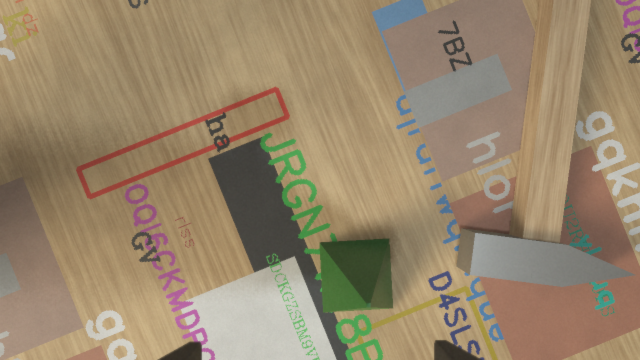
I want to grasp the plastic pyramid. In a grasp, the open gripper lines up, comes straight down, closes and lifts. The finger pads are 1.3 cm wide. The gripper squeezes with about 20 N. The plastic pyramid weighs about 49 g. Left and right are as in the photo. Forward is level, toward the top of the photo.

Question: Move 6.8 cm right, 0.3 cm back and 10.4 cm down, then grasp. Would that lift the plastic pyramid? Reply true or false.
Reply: false
